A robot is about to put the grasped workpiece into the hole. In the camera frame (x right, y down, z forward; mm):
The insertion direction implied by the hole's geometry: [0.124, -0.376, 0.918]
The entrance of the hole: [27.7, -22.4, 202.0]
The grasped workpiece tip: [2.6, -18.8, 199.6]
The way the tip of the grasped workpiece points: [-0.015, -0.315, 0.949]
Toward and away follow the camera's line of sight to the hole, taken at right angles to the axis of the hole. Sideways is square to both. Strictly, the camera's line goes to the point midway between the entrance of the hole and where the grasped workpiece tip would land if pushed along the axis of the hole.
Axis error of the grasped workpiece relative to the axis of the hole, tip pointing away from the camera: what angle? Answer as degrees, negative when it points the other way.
5

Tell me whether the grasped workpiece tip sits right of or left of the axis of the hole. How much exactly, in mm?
left, 23.8 mm

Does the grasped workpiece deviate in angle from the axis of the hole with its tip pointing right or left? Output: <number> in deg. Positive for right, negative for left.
-7

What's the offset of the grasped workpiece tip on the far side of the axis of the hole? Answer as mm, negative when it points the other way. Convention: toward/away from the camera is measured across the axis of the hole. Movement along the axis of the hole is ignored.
6.3
